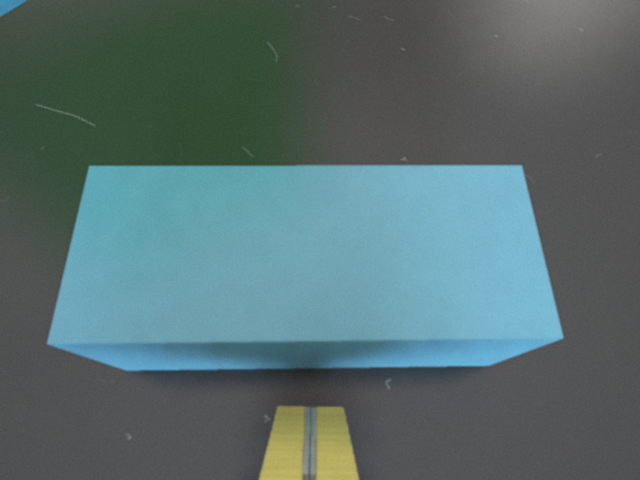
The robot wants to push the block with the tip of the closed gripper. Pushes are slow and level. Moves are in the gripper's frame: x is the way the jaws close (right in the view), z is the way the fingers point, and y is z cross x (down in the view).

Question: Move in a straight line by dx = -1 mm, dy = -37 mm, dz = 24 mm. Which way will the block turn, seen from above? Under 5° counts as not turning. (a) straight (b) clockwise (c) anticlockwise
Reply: a

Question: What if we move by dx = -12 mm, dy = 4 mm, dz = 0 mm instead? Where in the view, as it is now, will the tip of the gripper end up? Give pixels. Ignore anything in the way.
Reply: (260, 465)

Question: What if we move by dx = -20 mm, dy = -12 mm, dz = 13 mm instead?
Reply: (237, 378)
